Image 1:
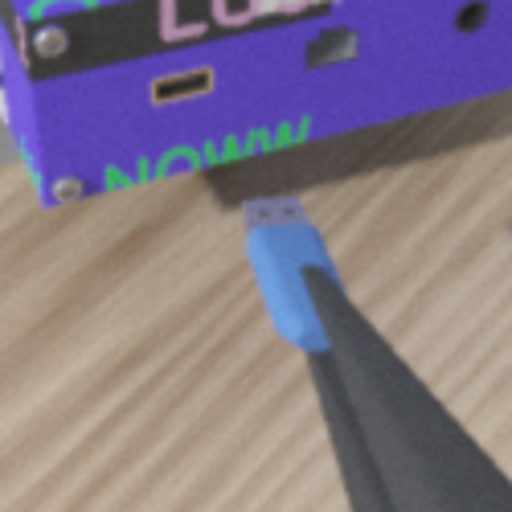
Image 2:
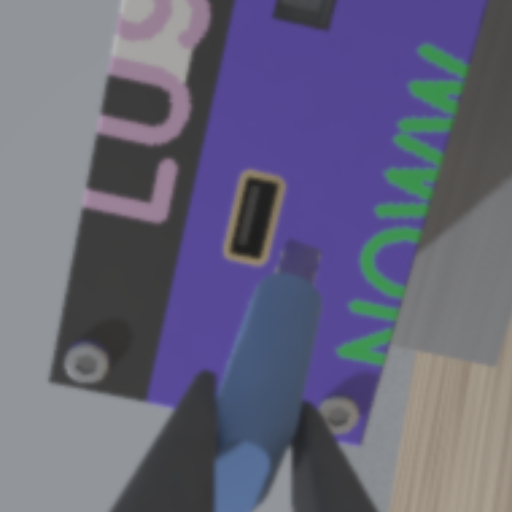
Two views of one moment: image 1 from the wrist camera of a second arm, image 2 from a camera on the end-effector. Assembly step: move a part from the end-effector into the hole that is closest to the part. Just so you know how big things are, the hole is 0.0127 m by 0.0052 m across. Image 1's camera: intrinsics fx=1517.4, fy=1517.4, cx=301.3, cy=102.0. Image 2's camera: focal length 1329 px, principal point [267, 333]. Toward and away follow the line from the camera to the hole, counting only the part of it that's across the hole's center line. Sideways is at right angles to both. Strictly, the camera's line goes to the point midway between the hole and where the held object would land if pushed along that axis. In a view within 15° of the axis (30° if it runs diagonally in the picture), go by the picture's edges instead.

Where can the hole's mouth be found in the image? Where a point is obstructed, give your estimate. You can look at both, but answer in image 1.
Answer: [182, 85]
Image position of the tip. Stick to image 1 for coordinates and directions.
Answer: [269, 206]
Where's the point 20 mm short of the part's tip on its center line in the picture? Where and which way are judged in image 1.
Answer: [292, 263]
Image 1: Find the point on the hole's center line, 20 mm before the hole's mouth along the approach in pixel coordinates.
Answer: [213, 137]
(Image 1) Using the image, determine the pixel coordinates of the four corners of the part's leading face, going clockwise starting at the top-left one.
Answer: [242, 199], [298, 195], [297, 213], [240, 218]
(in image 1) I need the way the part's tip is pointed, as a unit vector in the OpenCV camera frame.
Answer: [-0.24, -0.50, 0.83]
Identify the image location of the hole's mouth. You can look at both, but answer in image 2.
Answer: [254, 218]
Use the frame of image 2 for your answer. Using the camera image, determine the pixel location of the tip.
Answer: [289, 284]
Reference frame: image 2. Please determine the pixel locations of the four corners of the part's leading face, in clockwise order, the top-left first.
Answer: [287, 236], [322, 249], [290, 330], [256, 318]
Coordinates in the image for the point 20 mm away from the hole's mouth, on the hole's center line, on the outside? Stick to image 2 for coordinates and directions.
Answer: [256, 257]
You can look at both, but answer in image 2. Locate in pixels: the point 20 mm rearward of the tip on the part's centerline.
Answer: [267, 362]
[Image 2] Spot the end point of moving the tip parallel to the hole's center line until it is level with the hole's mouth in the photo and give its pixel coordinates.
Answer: [278, 196]
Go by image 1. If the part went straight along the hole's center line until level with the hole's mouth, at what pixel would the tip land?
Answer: [200, 91]
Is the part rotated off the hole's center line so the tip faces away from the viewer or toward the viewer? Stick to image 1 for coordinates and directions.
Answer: Away
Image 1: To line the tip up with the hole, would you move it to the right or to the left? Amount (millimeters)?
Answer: 2.8 mm left
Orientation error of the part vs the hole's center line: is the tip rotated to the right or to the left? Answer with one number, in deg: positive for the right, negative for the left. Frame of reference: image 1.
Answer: +6
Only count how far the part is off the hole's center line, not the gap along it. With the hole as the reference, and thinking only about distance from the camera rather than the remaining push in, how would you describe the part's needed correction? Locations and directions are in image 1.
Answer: Closer to the camera
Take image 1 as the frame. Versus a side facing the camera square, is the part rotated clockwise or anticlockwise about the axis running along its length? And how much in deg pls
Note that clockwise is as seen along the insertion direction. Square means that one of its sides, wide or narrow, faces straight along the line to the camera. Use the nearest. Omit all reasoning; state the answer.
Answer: 22° clockwise
